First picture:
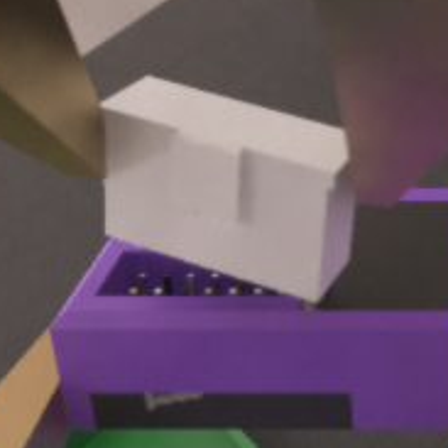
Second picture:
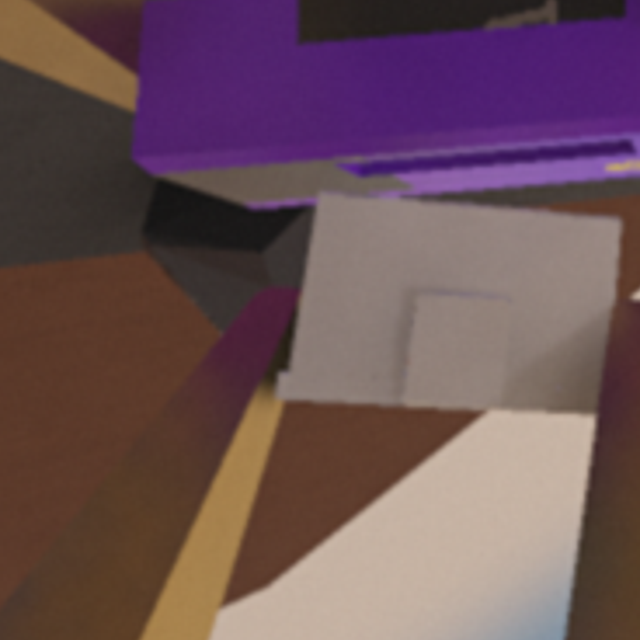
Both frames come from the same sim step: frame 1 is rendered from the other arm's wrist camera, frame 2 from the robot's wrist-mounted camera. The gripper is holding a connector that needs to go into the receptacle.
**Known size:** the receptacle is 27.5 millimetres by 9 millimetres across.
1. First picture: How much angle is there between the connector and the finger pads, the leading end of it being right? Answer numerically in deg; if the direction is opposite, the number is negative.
-1
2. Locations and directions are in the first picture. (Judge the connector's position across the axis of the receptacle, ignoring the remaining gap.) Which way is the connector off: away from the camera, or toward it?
toward
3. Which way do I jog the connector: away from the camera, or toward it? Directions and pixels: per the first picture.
away
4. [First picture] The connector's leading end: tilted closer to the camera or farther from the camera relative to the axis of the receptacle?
Farther
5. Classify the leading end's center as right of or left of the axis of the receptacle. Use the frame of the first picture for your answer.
Right
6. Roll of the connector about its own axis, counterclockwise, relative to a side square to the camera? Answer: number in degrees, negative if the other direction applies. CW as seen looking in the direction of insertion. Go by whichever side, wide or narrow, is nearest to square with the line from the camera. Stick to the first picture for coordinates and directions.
-29
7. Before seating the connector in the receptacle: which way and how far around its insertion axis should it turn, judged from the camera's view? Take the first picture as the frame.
counterclockwise 16°
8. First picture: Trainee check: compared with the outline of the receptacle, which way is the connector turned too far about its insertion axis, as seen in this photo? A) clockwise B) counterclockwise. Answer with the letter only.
A
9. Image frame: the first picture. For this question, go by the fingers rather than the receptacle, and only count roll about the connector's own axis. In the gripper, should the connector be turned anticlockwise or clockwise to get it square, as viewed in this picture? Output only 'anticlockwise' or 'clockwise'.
anticlockwise
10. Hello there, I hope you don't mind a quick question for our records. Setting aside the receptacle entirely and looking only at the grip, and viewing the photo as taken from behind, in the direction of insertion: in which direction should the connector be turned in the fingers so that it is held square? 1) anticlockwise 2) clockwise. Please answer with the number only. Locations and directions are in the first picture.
1
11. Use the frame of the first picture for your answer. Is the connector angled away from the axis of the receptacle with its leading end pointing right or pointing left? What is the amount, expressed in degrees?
Left, 7 deg
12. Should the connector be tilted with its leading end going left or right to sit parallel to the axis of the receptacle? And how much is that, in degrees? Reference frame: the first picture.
Right, 7 deg
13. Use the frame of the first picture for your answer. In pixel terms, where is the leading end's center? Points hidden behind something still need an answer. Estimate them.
(227, 249)
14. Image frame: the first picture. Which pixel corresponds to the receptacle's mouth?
(222, 272)
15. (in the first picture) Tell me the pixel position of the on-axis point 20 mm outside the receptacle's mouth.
(205, 124)
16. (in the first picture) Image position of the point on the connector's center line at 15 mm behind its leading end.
(233, 136)
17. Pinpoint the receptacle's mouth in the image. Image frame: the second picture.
(491, 158)
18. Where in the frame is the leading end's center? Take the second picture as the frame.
(469, 208)
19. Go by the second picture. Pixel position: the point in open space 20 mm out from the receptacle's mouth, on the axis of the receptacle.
(495, 381)
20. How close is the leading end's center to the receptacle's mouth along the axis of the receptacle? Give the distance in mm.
4.8 mm
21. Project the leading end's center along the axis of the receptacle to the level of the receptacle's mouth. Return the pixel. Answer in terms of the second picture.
(469, 156)
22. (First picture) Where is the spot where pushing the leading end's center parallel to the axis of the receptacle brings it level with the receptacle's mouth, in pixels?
(231, 283)
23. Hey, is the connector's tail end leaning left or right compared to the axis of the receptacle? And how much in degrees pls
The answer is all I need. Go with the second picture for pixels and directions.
Left, 8 deg
